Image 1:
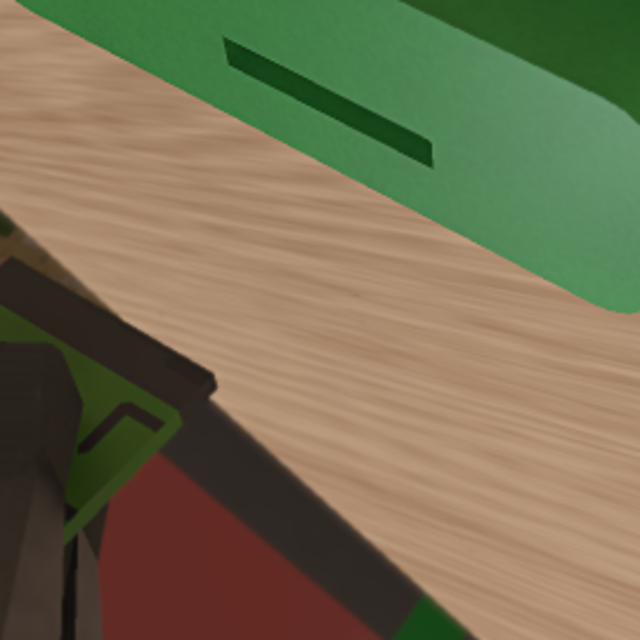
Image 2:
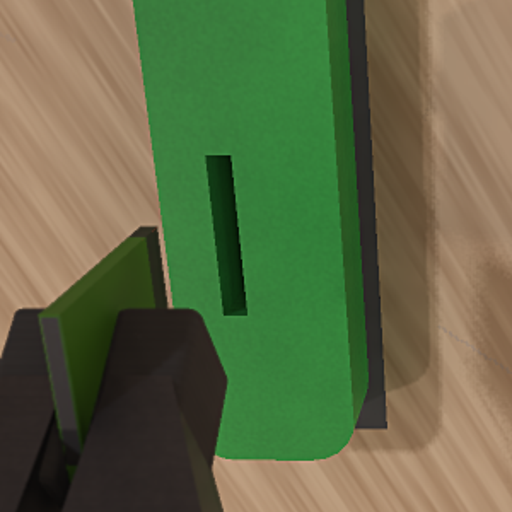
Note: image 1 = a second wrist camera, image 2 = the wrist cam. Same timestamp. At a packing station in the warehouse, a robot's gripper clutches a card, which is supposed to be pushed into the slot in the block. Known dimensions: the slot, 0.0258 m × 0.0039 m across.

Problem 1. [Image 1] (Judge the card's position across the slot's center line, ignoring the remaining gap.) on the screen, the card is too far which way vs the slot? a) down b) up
a
